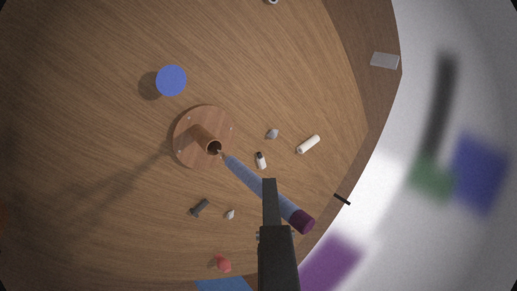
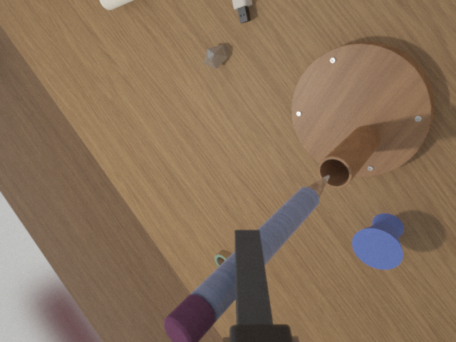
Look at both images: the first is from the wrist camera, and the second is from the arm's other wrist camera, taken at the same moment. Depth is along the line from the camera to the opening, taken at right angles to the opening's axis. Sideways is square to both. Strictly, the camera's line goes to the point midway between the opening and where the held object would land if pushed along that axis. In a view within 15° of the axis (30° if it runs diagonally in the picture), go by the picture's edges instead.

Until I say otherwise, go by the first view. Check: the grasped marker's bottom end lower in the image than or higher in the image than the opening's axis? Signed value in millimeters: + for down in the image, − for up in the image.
-1.0
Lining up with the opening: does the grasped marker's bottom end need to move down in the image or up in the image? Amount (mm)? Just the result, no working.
down, 1.0 mm
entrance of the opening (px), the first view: (214, 148)
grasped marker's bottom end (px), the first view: (217, 149)
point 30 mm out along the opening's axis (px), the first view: (226, 158)
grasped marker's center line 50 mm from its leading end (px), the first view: (240, 170)
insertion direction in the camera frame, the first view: [-0.59, -0.36, 0.72]
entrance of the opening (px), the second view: (334, 172)
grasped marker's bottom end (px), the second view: (328, 176)
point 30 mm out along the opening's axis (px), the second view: (315, 193)
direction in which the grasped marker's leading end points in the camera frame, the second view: [0.59, -0.38, 0.71]
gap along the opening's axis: 6.2 mm
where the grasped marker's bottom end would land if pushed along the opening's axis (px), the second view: (332, 172)
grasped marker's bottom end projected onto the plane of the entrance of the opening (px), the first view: (215, 147)
